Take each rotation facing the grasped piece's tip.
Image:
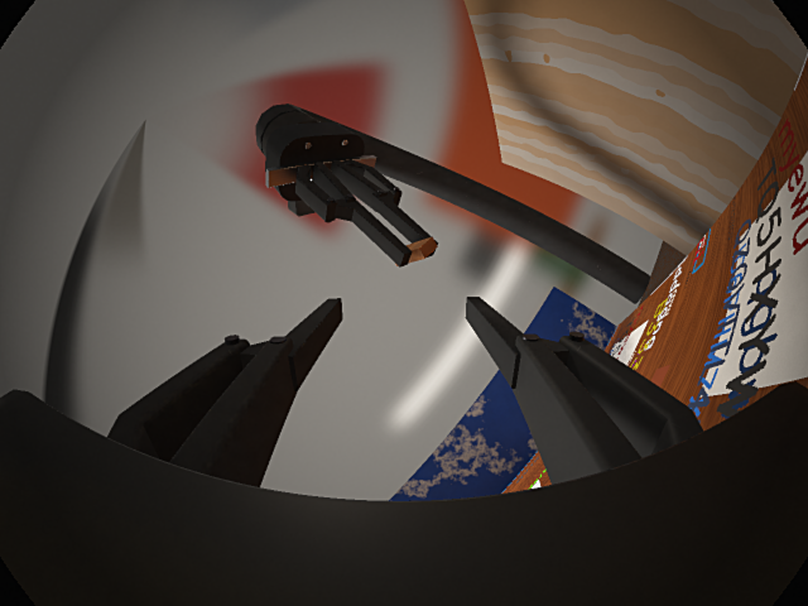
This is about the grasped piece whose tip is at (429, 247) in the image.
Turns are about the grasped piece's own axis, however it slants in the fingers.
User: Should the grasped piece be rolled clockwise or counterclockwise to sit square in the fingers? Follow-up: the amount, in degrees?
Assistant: clockwise, 16°
